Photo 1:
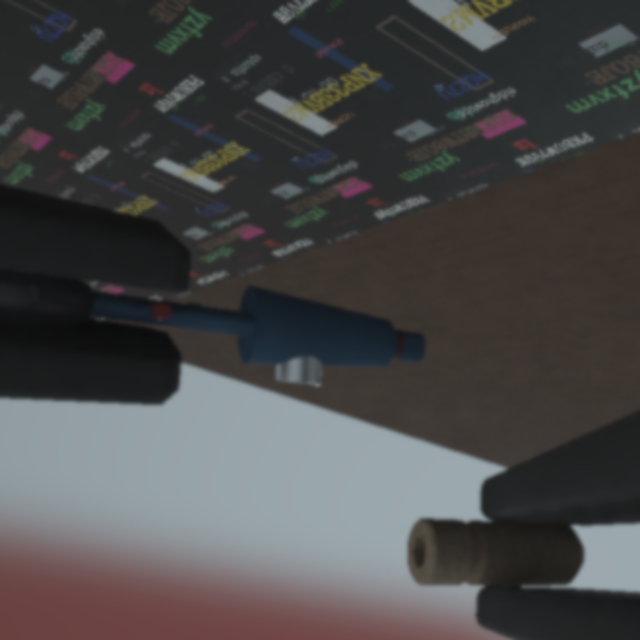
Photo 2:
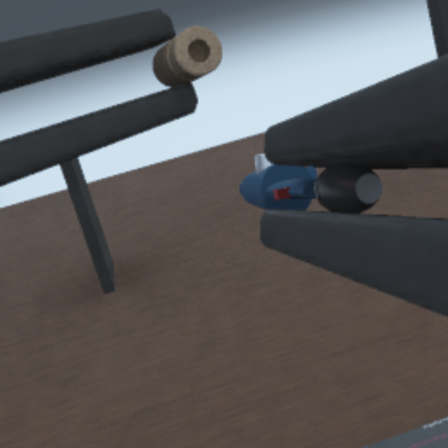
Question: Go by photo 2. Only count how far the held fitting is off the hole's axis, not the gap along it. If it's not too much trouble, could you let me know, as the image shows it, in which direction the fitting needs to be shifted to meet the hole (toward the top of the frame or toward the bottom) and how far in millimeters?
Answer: Toward the top of the frame, 26.2 mm
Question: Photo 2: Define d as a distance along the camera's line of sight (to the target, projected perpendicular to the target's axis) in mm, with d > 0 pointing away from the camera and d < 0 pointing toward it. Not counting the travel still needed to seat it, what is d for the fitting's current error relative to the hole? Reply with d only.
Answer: 1.7
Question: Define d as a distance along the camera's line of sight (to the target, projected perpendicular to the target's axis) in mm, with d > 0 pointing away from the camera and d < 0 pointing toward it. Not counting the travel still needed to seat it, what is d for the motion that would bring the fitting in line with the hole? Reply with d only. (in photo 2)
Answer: -1.7
